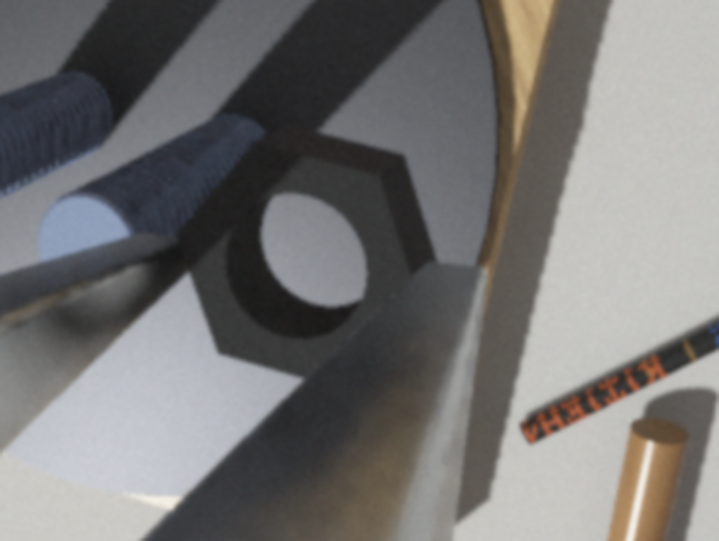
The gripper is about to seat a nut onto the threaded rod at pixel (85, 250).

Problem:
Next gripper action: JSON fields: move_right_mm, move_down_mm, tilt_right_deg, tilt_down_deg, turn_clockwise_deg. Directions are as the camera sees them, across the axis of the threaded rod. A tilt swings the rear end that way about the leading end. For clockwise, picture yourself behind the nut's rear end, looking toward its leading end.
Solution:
{"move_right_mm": -35.9, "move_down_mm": 2.7, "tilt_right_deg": -1, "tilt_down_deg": 2, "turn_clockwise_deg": 0}
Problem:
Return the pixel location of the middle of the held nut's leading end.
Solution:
[326, 239]
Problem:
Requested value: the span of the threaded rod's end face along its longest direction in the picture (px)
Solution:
108
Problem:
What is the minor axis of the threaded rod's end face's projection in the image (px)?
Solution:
89
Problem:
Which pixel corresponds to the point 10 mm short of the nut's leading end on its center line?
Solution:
[303, 259]
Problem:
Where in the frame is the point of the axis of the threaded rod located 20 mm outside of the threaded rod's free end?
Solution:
[14, 296]
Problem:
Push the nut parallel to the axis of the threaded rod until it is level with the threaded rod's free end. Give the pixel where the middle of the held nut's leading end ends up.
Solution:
[335, 230]
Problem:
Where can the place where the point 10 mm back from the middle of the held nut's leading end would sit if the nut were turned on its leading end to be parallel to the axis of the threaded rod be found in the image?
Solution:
[302, 262]
